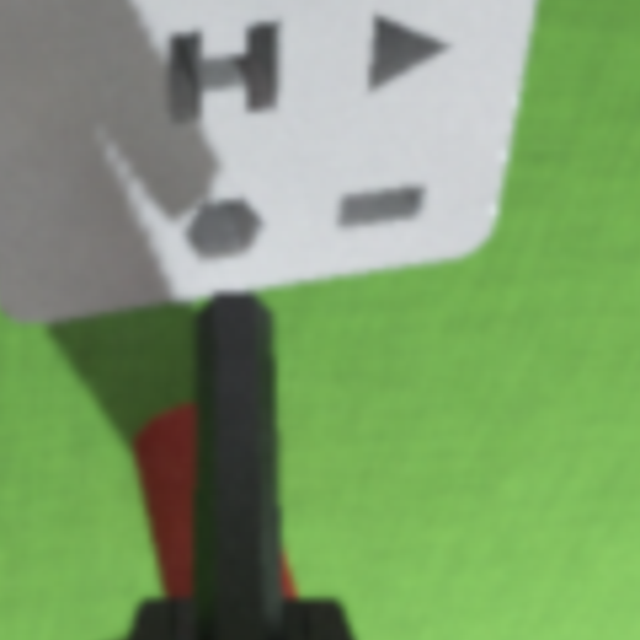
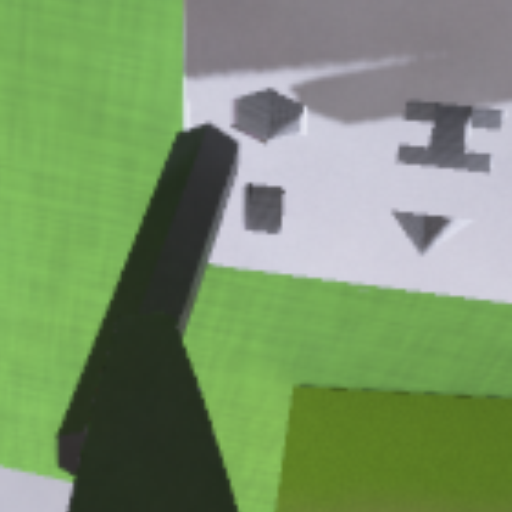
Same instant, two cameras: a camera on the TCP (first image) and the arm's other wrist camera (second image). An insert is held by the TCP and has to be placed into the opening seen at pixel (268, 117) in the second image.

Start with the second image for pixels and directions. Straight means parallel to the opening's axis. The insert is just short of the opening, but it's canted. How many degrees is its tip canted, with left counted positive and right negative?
-5°

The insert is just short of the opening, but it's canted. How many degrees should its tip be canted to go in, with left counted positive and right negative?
+5°

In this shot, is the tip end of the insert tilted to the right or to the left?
It's tilted to the right.

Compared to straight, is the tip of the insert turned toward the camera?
No

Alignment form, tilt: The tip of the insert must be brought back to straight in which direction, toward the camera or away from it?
The tip must be brought back 12° toward the camera.

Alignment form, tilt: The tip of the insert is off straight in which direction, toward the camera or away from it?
The tip is off straight by 12° away from the camera.

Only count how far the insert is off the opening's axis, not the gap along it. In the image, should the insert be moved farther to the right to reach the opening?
Yes

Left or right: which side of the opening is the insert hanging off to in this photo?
left
